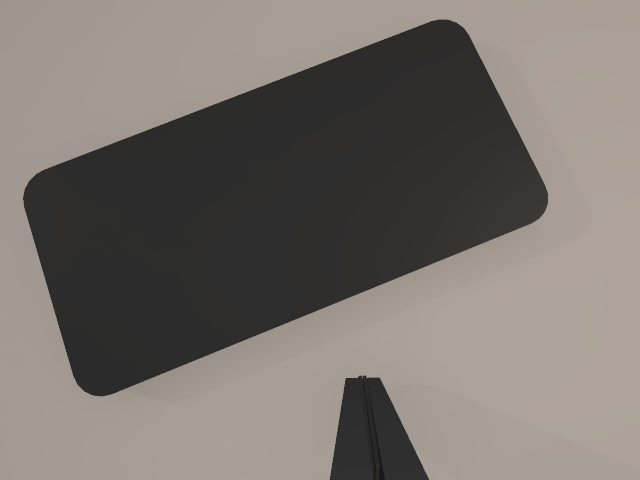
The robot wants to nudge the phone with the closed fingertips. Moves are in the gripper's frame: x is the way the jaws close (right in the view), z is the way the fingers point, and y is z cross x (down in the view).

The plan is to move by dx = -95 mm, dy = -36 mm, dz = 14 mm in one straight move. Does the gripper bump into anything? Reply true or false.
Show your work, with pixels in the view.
Path of the gripper's tip: (361, 391) to (57, 271)
Height above the table: 5 mm to 11 mm
After 34 mm, a finger hits the phone at (244, 340).
Answer: true
